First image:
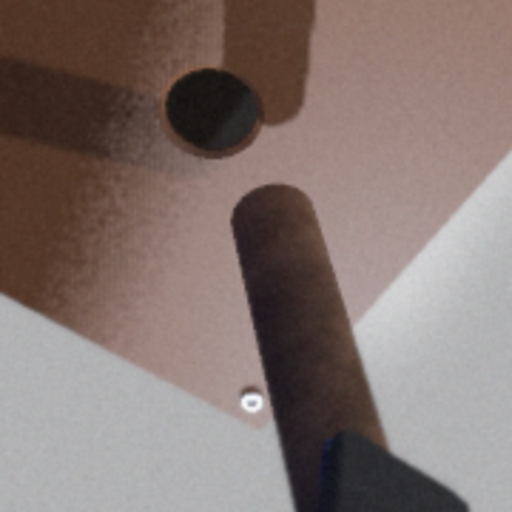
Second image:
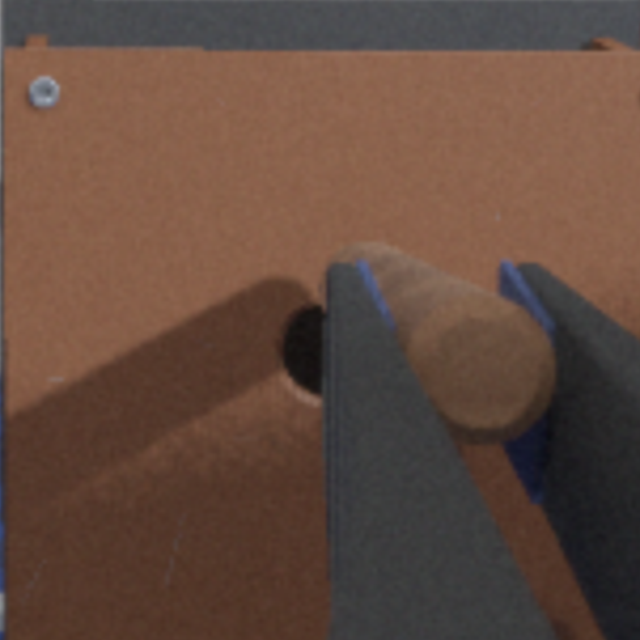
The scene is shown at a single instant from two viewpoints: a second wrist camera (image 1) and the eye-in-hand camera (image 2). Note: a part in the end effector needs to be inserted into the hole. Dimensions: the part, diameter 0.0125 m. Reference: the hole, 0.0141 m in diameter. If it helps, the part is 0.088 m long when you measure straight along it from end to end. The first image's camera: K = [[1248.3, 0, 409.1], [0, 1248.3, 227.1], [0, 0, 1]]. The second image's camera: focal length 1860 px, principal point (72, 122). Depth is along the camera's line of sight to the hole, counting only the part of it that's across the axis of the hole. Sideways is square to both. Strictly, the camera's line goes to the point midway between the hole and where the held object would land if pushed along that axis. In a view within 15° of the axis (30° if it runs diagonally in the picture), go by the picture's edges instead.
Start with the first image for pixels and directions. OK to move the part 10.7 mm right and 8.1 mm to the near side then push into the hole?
Not yet. That move goes the wrong way. Tilt the part's rear end 11° left and 4° to the near side, pivoting on its tip. Shift the part 10.7 mm left and 8.1 mm to the near side. Then push it straight in.
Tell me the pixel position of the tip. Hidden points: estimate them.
(271, 212)
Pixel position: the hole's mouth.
(210, 112)
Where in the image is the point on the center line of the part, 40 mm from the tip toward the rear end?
(321, 398)
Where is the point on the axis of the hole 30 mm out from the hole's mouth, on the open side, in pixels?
(194, 212)
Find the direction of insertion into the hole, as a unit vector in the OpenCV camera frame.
[-0.06, -0.52, 0.85]
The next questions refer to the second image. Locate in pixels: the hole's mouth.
(333, 352)
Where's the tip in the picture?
(366, 288)
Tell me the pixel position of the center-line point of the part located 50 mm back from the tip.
(419, 326)
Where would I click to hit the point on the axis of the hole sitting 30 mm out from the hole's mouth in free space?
(364, 429)
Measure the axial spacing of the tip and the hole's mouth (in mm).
14.0 mm
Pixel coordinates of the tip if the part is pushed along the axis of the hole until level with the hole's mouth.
(351, 260)
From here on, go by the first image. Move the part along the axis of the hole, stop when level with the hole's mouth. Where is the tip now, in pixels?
(274, 166)
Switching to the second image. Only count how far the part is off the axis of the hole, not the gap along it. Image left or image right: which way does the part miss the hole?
Image right
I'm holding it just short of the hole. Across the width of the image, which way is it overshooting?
To the right.
